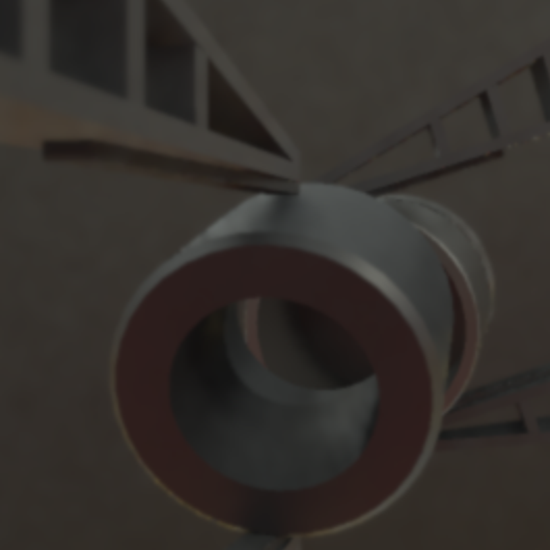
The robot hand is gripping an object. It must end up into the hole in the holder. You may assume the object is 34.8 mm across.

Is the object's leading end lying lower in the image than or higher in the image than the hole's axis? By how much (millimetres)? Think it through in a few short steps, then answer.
Leading end at [320, 314], hole at [360, 329]
Gap along the axis ≈ 31.1 mm
Pushed straight in, it lands at [371, 275]
Its miss has a component of 54.0 px up in the image
Scale that way ≈ 5.84 px/mm
Offset = 54.0 / 5.84 = 9.2 mm
=> higher, 9.2 mm
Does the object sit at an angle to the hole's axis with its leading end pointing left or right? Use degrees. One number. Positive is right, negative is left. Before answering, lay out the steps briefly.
Leading end at [320, 314]
20 mm back along its center line: [282, 381]
If it were straight, that would be at [267, 354]
The difference has a component of 13.2 px right
At about 9.13 px/mm, that's 13.2 / 9.13 = 1.4 mm
Its tail end leans asin(1.4 / 20) = 4° that way, so its leading end points left
=> -4
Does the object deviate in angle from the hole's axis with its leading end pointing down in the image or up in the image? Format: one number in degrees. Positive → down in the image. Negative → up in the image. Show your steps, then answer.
Leading end at [320, 314]
20 mm back along its center line: [282, 381]
If it were straight, that would be at [267, 354]
The difference has a component of 28.0 px down in the image
At about 9.14 px/mm, that's 28.0 / 9.14 = 3.1 mm
Its tail end leans asin(3.1 / 20) = 9° that way, so its leading end points up in the image
=> -9
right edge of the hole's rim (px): [465, 331]
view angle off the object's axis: 24°
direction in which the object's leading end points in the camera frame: [0.03, -0.28, 0.96]
